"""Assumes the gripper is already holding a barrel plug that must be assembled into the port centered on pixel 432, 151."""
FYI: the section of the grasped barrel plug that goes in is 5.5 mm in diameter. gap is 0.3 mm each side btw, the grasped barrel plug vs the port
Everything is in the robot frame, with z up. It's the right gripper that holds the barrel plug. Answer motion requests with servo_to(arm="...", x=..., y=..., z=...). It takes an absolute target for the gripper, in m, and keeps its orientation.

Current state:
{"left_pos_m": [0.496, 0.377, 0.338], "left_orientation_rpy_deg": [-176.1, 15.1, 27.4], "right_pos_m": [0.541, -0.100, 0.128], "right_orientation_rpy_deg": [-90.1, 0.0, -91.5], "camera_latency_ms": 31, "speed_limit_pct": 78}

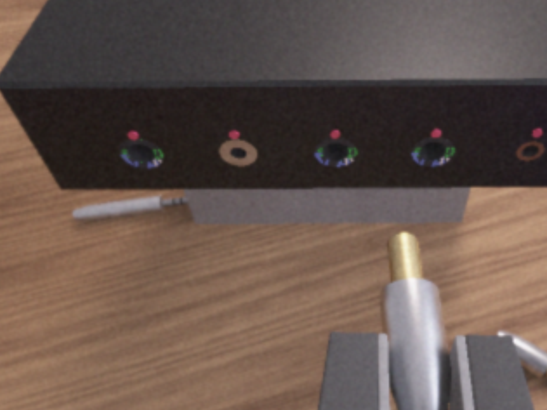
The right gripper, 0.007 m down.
servo_to(arm="right", x=0.541, y=-0.100, z=0.121)
